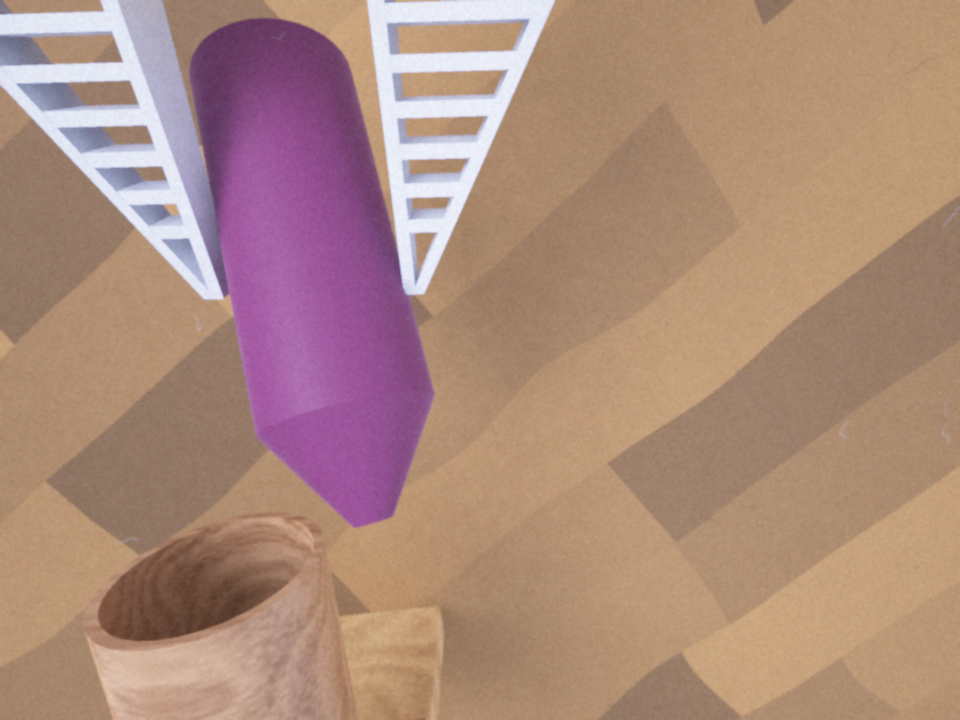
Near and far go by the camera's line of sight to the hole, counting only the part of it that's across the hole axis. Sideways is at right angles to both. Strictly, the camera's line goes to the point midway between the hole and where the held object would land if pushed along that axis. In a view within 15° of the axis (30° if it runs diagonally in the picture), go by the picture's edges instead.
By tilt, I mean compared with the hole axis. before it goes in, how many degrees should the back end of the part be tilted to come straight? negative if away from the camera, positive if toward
+25.4°

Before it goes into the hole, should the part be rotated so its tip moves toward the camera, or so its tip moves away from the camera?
It should be rotated so its tip moves away from the camera.

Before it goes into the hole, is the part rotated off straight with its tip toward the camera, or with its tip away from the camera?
It's rotated with its tip toward the camera.

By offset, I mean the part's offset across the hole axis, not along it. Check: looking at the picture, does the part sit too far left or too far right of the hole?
Too far right

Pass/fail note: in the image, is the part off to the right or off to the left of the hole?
Off to the right

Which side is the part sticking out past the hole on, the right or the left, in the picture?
right
